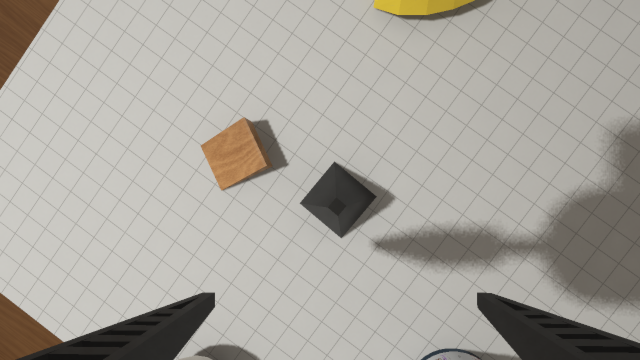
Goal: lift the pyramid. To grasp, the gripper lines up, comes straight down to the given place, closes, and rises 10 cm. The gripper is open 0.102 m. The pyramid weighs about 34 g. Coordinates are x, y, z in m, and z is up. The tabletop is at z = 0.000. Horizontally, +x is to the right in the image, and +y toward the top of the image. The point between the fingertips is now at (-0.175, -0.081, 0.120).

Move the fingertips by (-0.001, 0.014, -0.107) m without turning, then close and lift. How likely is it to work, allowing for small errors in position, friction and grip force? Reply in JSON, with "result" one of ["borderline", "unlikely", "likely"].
{"result": "unlikely"}

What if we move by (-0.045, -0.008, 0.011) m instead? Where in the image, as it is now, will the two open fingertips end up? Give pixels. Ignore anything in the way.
(88, 328) and (361, 331)

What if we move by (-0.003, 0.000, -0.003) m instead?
(211, 296) and (466, 297)
